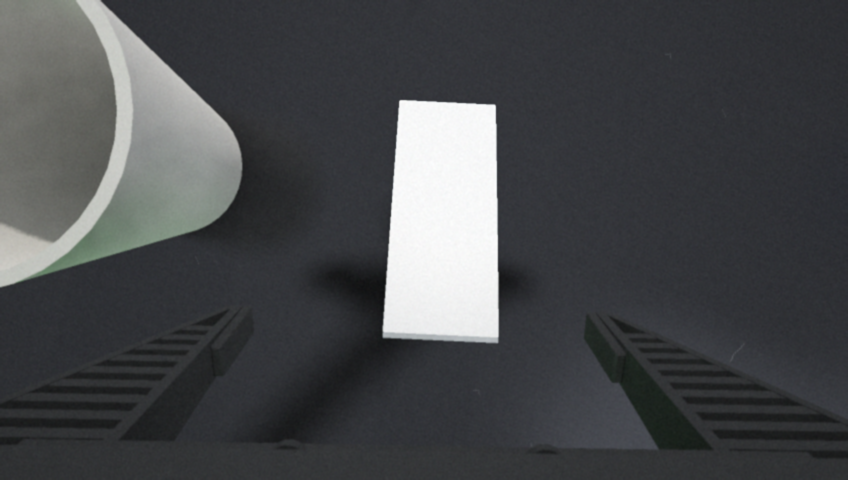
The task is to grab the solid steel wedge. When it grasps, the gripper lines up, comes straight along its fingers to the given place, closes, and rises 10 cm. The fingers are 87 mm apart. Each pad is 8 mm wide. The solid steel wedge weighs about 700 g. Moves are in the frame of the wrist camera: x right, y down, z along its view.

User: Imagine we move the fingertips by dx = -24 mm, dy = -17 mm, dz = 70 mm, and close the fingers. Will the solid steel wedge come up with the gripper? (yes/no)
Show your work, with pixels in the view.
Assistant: Open fingertips: (250, 250) and (470, 254)
Their height above the table: 19 mm
Way in: a finger hits the solid steel wedge at (480, 279).
Answer: no
